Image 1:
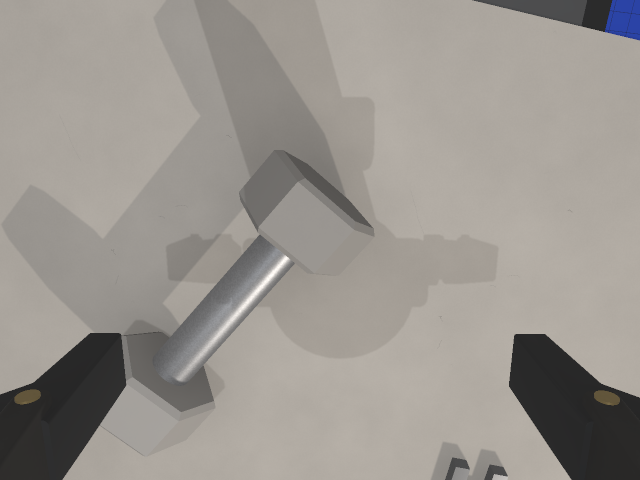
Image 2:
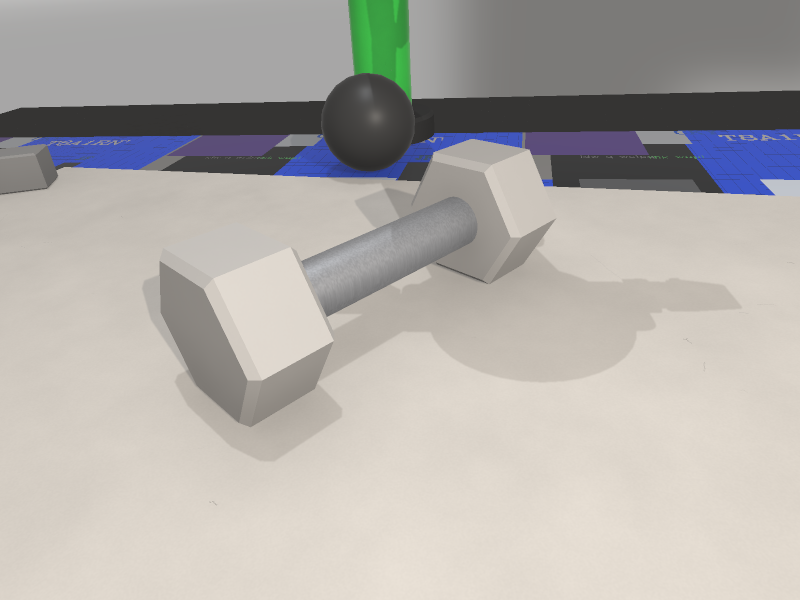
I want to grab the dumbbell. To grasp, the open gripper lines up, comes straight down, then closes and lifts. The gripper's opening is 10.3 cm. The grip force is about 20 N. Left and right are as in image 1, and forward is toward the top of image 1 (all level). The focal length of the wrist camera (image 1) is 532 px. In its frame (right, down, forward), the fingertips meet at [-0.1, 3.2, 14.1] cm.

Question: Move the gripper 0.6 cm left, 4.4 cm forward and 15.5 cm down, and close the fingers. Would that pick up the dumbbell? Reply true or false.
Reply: false
